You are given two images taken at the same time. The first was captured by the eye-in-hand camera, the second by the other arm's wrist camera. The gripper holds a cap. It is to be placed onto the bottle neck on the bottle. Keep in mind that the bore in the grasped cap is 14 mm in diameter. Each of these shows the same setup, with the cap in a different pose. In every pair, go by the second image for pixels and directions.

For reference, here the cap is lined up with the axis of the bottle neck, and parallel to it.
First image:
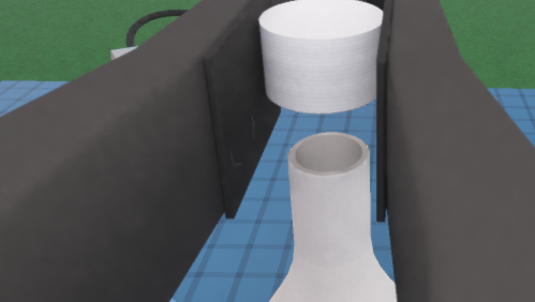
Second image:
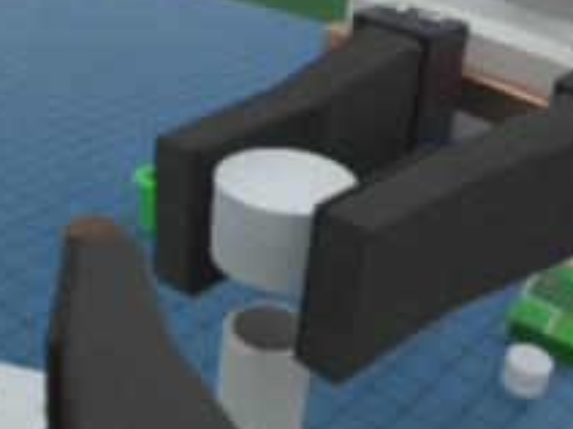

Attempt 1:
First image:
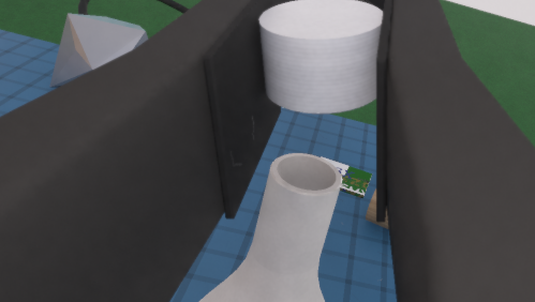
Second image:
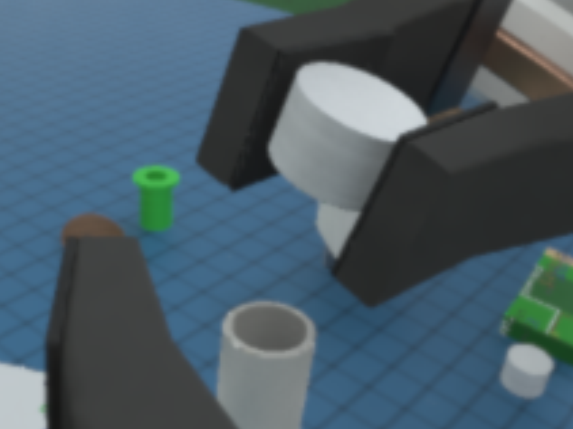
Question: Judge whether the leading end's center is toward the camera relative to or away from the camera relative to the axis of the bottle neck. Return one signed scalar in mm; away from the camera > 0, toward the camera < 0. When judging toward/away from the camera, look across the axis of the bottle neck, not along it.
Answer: 7.5

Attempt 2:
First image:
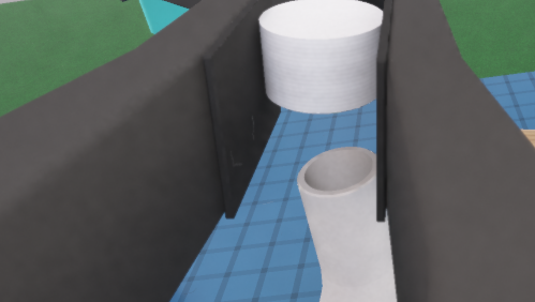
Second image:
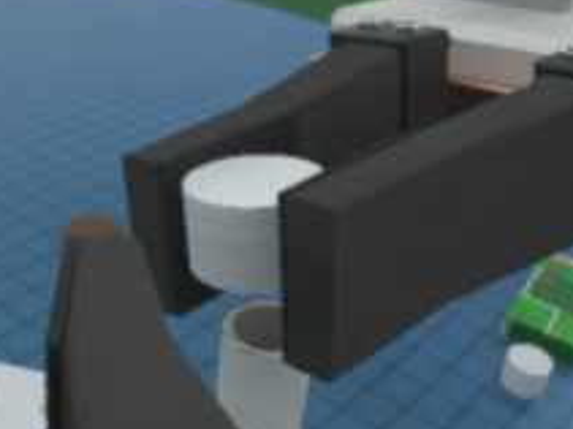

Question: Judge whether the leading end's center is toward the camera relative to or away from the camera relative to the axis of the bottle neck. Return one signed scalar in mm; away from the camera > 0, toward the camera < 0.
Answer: -3.1
